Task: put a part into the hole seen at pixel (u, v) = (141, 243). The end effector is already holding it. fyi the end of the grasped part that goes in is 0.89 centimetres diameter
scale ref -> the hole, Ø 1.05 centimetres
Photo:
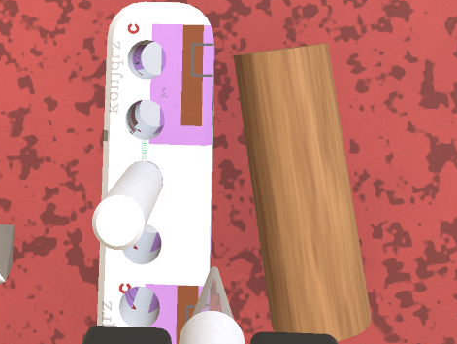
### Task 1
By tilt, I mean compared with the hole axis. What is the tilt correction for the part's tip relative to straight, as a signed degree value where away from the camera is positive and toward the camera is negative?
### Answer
+3°
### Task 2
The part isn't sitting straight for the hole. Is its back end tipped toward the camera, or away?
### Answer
Away
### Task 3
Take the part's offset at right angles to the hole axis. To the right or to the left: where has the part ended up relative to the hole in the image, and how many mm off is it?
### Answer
To the right, 18 mm
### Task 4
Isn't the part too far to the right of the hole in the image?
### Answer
Yes
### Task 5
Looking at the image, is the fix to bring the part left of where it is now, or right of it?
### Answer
The fix is to bring it left.
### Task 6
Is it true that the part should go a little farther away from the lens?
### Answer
Yes
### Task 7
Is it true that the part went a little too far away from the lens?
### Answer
No
